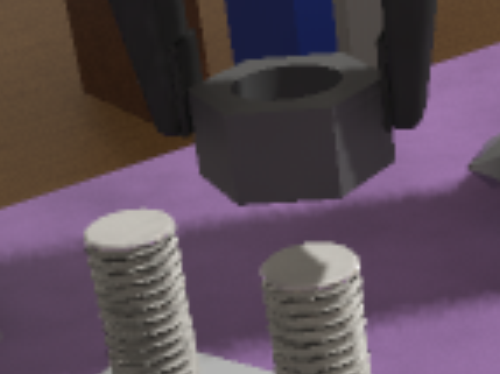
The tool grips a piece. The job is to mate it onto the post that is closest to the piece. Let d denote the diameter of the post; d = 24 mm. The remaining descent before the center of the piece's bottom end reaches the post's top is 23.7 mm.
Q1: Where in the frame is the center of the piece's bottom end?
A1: (297, 168)
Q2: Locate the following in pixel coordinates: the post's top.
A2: (309, 262)
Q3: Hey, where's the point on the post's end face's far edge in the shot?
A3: (306, 243)
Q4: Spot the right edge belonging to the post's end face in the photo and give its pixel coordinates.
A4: (355, 257)
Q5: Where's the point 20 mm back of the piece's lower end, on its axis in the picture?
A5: (286, 83)
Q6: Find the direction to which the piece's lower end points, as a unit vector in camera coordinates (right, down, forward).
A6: [0.09, 0.90, 0.44]
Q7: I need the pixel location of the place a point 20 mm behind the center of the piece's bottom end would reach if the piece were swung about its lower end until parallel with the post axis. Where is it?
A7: (286, 84)
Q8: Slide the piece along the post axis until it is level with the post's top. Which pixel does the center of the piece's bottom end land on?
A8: (309, 263)
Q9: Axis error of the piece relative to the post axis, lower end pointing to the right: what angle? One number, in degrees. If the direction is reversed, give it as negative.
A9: 0
